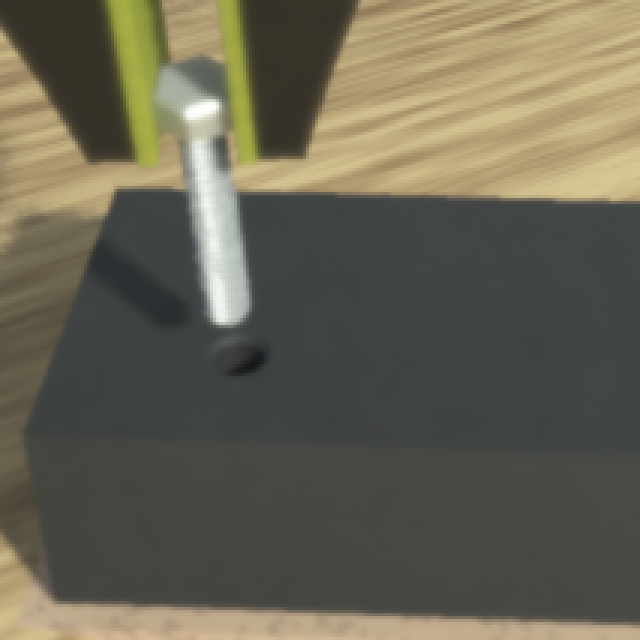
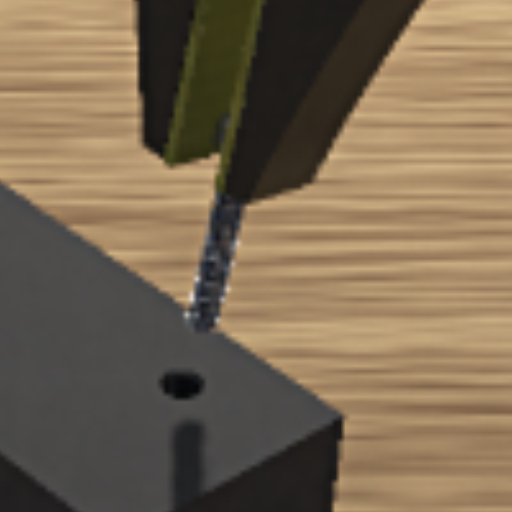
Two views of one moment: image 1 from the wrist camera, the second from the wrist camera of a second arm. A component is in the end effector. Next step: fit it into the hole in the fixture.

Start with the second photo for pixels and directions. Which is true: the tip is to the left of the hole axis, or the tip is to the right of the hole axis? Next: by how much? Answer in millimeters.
1.4 mm right

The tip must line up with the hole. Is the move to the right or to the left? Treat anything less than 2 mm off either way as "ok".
ok

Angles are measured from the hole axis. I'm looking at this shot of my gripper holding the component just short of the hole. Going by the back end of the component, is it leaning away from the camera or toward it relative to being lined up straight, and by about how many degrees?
Away from the camera, 9.0°

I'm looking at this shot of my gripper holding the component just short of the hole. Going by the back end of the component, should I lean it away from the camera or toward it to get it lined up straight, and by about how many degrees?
Toward the camera, 9.0°

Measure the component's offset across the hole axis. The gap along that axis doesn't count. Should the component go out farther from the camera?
No

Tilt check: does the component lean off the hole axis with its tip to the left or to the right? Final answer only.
left

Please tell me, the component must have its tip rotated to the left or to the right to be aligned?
To the right.
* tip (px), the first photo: (228, 308)
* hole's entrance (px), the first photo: (238, 354)
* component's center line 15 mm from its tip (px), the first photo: (204, 147)
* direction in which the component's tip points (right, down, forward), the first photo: [0.00, 0.71, 0.71]
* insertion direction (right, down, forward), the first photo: [0.01, 0.83, 0.55]
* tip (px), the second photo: (201, 325)
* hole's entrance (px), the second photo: (182, 384)
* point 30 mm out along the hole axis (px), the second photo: (203, 105)
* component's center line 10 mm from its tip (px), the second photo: (223, 228)
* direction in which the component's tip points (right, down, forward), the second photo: [-0.21, 0.87, 0.45]
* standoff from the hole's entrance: 5.7 mm
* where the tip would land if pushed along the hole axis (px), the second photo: (197, 375)
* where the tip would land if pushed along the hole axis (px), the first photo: (234, 374)

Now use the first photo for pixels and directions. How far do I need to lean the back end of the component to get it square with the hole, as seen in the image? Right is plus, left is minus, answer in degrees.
1.6°

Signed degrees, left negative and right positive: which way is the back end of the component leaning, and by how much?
-1.6°
